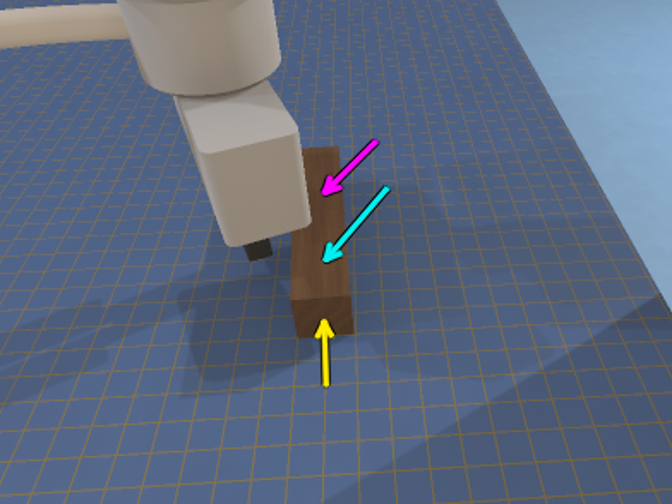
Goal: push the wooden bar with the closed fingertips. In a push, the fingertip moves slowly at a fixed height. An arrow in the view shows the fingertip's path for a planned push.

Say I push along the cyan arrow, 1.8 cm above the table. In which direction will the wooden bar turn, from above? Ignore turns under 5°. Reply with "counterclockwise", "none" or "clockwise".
clockwise
